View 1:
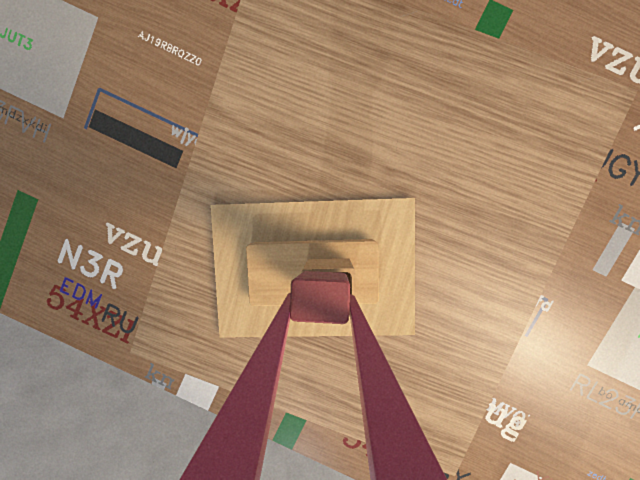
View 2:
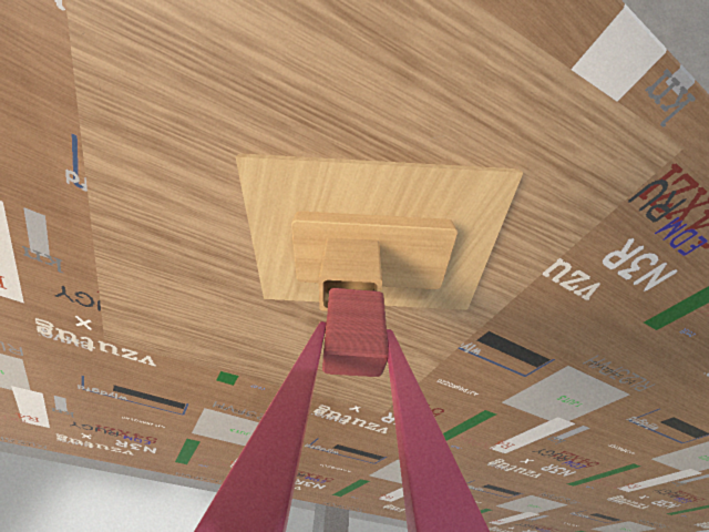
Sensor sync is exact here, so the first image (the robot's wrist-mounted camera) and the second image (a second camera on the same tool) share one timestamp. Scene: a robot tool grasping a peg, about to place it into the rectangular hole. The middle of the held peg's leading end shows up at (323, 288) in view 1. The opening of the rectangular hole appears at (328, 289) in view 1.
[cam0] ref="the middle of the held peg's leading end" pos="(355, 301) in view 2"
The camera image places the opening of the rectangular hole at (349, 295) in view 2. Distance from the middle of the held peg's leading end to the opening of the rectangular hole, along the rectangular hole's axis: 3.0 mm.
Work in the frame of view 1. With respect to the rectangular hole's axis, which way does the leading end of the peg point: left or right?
Right

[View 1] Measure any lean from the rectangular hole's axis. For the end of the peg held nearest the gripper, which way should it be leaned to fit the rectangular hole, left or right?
right

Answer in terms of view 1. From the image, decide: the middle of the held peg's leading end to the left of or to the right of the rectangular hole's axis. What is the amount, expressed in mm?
Left, 3.8 mm

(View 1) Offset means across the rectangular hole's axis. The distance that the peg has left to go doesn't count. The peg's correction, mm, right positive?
3.8 mm

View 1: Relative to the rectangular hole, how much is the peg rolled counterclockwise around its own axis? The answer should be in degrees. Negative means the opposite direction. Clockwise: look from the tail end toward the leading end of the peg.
-4

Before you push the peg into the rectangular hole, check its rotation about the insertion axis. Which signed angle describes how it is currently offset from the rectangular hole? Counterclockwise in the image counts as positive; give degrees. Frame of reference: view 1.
-4°

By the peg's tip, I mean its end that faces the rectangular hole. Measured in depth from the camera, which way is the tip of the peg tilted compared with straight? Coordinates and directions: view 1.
Away from the camera

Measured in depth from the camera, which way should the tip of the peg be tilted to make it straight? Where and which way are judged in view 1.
Toward the camera

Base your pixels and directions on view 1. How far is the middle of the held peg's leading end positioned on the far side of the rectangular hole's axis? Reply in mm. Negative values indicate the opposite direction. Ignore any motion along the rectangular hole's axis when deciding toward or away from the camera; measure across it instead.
-0.9
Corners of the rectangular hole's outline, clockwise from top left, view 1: (304, 272), (351, 271), (352, 305), (306, 306)
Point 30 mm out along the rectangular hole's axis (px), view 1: (328, 302)
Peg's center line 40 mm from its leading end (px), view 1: (319, 300)
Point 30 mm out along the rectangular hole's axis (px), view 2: (347, 333)
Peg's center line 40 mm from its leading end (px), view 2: (354, 359)
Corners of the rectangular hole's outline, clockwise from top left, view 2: (322, 279), (378, 282), (374, 311), (323, 308)
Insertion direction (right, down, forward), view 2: [0.03, -0.61, 0.79]
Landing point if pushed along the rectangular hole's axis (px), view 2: (355, 297)
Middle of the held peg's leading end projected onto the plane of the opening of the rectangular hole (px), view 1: (323, 287)

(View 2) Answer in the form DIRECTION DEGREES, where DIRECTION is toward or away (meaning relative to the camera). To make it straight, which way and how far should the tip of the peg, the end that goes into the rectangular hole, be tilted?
away 7

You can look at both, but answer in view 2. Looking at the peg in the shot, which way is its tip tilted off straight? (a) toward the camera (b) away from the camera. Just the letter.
a

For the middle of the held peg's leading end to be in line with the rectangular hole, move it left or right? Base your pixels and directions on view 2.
Left

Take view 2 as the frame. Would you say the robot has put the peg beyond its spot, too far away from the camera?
Yes
